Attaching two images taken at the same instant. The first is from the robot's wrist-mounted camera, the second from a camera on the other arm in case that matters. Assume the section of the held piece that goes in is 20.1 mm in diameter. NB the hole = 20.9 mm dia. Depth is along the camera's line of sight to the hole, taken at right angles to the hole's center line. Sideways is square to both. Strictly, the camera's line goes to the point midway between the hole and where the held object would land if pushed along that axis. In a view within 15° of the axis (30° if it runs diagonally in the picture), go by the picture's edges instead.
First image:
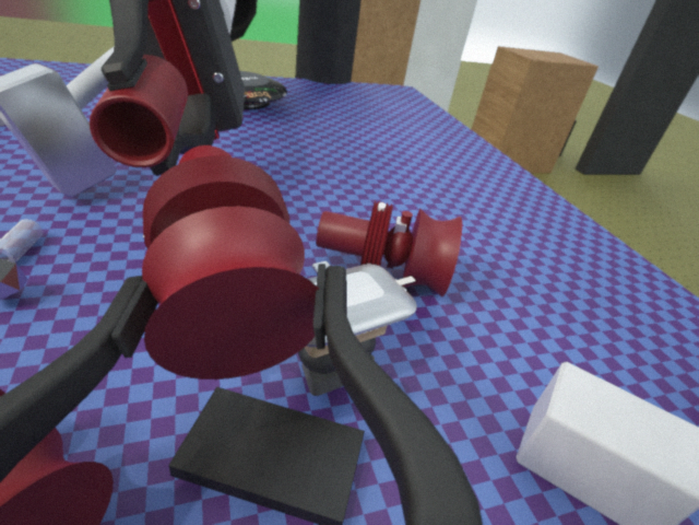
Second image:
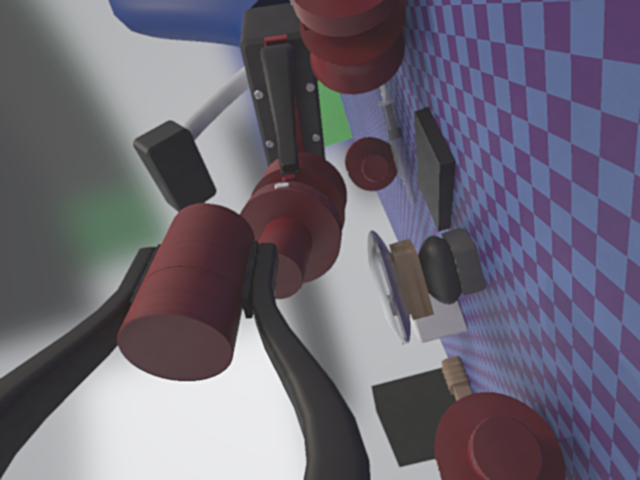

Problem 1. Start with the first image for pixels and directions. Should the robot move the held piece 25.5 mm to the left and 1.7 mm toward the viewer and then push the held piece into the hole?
No. Tilt the held piece's back end 11.5° to the left, pivoting on its tip. Then make that move, and slide it straight in.
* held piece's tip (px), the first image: [207, 169]
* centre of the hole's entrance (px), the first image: [132, 134]
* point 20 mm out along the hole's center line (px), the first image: [117, 164]
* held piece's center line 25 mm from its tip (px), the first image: [216, 213]
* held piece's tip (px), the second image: [274, 277]
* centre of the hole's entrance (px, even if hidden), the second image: [213, 237]
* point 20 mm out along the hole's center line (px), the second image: [225, 201]
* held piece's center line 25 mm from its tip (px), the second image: [287, 241]
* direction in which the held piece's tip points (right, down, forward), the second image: [-0.10, 0.48, -0.87]
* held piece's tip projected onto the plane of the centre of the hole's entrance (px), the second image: [273, 281]
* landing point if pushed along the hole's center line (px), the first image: [207, 166]
